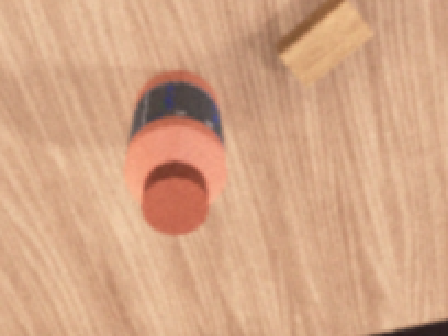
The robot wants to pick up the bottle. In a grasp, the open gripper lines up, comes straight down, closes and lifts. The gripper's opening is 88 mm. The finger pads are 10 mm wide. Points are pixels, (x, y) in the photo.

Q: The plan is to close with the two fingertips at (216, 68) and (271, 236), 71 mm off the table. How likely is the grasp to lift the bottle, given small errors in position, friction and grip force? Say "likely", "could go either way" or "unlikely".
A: unlikely
